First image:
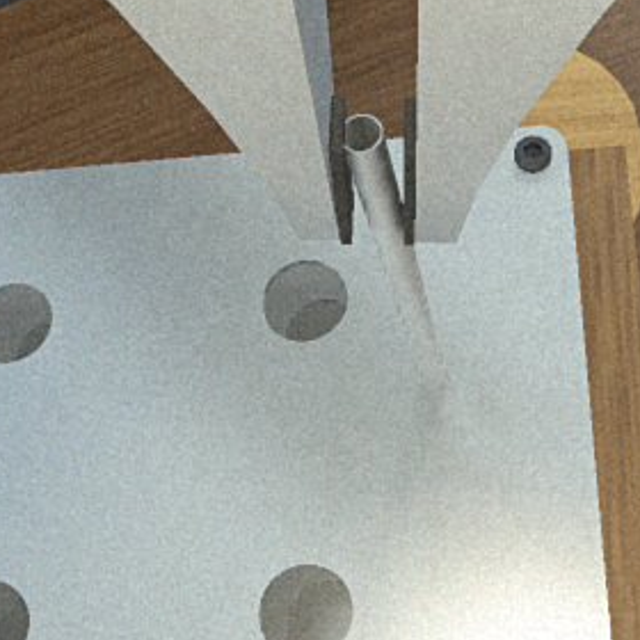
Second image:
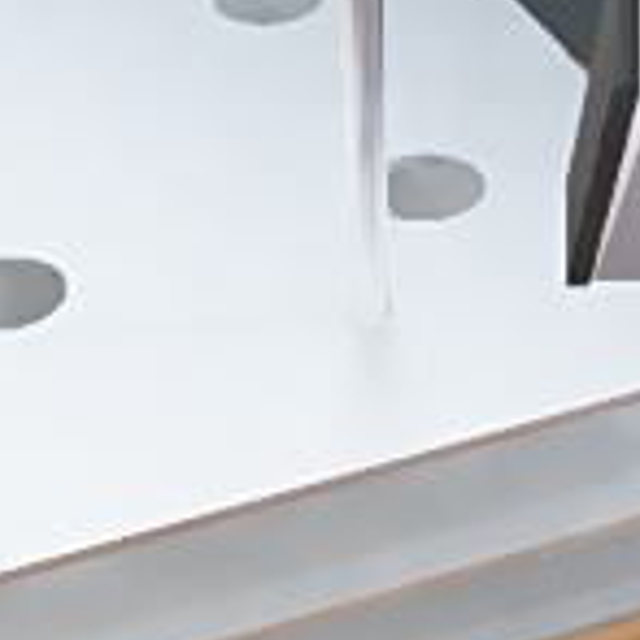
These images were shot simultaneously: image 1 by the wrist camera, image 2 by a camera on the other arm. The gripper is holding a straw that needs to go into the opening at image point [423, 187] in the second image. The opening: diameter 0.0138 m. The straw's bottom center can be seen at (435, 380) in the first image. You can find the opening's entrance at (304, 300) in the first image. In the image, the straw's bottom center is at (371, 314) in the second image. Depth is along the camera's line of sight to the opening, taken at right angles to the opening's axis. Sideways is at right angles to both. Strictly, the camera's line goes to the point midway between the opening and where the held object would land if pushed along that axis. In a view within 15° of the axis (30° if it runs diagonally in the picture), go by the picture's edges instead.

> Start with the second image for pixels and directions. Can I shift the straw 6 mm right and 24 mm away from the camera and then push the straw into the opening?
Yes. It's already straight, so go ahead.
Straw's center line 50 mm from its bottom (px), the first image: (392, 238)
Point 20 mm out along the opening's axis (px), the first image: (275, 246)
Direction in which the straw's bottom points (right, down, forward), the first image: [0.12, 0.31, 0.94]
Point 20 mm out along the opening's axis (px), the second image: (421, 25)
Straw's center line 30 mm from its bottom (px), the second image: (363, 56)
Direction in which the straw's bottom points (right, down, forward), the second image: [0.04, 0.75, 0.66]
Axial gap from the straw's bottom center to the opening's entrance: 0 mm
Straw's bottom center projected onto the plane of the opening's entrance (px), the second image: (371, 315)
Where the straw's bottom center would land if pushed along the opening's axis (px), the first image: (435, 380)
